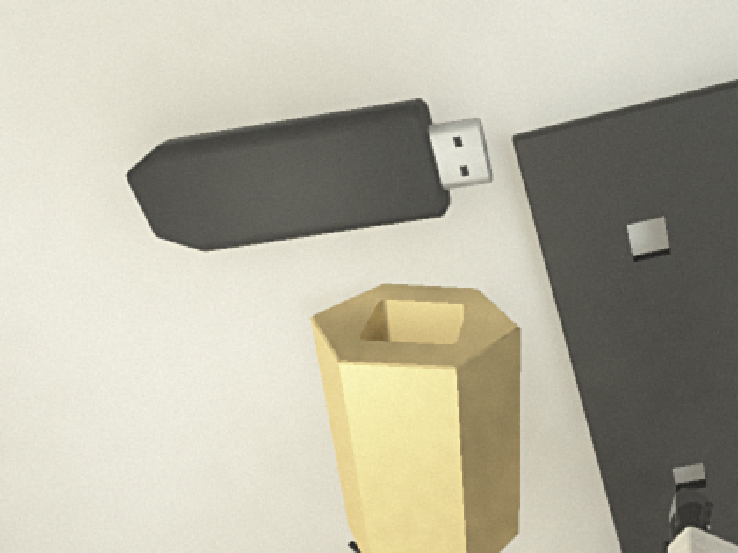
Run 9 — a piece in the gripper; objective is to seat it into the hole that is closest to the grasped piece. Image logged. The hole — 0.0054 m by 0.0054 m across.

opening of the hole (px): (690, 478)
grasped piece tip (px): (687, 493)
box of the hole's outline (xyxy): [672, 463, 707, 492]
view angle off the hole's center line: 38.2 deg
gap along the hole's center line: 8.3 mm
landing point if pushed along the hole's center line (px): (681, 463)
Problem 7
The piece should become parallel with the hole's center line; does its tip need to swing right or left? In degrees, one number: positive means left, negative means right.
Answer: 4.7
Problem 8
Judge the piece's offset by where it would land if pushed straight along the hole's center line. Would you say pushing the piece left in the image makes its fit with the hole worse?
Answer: Yes
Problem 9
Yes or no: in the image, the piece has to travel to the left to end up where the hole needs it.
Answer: No
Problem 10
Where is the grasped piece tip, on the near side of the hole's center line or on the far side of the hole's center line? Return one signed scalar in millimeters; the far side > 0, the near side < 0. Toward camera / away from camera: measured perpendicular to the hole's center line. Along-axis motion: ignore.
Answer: -3.5
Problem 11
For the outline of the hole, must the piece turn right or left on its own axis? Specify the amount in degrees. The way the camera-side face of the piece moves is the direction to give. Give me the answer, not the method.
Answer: 18.6 deg left
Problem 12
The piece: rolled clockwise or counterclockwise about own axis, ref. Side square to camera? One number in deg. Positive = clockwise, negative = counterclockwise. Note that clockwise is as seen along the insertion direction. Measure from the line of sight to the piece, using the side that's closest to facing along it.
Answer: 13.9
